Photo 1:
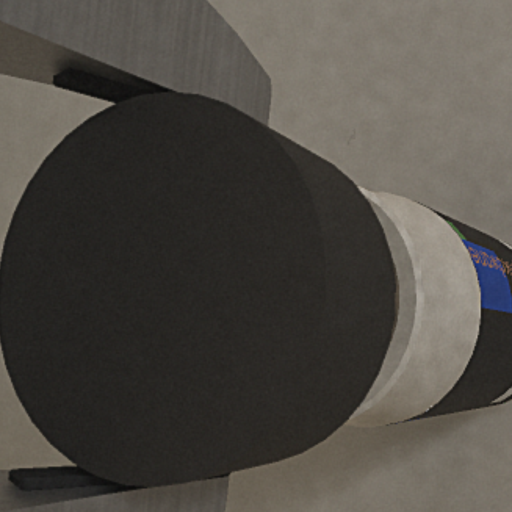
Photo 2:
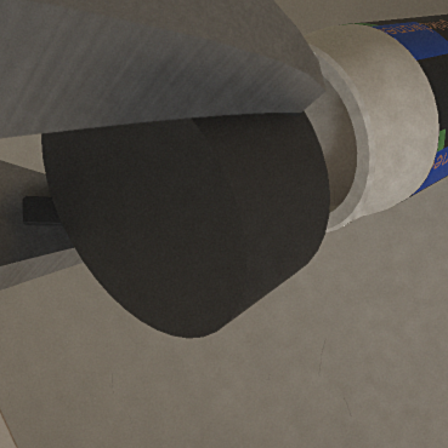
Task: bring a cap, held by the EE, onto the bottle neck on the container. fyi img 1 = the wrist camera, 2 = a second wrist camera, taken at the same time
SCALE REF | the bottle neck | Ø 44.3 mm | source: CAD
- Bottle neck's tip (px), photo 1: (307, 301)
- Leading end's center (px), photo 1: (246, 301)
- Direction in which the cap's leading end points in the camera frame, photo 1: [0.31, 0.06, 0.95]
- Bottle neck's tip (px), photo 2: (291, 140)
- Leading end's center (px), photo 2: (228, 167)
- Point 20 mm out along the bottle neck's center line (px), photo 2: (220, 163)
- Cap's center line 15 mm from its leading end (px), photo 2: (167, 194)
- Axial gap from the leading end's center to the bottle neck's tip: 18.0 mm
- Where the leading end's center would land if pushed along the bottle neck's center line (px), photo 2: (290, 147)
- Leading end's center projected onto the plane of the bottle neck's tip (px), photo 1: (311, 308)

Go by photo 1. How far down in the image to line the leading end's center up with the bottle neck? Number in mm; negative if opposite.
-1.2

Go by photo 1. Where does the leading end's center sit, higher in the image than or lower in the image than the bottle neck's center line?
Lower

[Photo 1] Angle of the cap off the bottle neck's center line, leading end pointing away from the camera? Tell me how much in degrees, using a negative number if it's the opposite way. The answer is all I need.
5

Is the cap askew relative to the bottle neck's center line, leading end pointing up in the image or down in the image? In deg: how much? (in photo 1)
Down, 1°

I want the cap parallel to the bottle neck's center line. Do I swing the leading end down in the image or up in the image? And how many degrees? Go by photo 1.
Up, 1°

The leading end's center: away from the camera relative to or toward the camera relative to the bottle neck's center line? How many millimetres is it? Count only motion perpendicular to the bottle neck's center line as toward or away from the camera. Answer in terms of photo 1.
Toward, 1.0 mm

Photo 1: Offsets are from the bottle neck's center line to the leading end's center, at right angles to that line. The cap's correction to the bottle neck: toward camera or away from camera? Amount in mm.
Away from camera, 1.0 mm.
